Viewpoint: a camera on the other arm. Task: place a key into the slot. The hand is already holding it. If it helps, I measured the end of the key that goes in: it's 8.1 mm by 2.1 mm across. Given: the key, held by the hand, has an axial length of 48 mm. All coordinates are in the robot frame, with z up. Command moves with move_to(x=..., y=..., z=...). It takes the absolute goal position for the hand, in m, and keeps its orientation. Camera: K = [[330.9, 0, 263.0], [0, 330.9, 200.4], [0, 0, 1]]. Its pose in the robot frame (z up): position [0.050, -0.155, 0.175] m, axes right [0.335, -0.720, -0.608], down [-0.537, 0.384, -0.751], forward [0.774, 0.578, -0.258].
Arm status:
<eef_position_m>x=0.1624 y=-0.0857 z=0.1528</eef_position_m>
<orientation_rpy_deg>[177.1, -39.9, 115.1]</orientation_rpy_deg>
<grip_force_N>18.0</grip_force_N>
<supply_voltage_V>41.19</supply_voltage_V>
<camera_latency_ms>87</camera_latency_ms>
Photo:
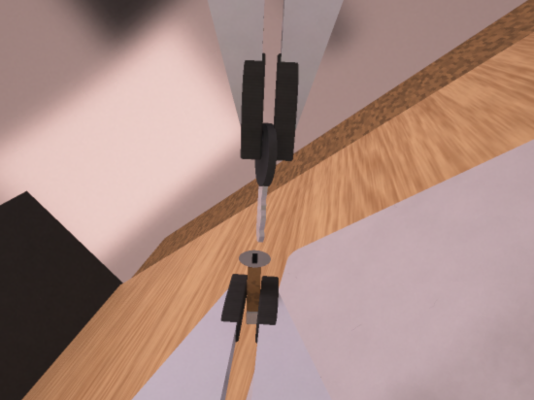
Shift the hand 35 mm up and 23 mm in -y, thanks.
move_to(x=0.1624, y=-0.1087, z=0.1878)
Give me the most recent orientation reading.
[177.1, -39.9, 115.1]
